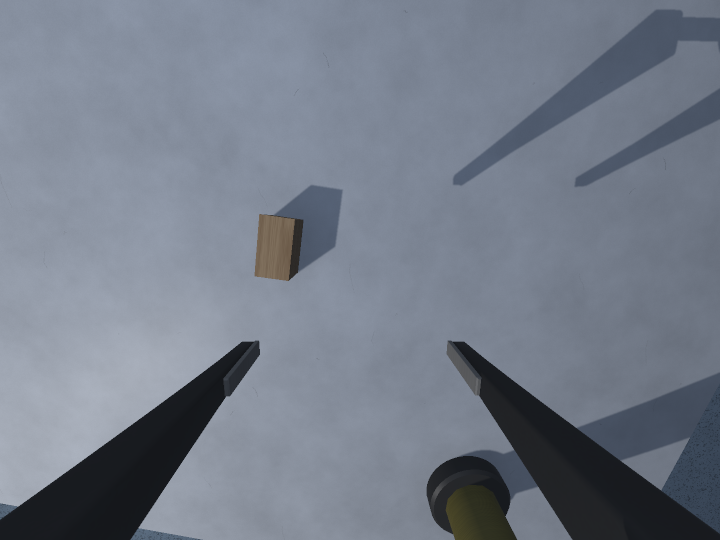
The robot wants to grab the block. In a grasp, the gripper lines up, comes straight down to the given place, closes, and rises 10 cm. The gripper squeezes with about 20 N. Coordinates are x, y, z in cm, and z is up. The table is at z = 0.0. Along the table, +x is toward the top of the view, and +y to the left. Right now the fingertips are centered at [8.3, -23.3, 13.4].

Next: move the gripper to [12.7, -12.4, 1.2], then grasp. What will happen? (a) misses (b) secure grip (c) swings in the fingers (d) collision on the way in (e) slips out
d
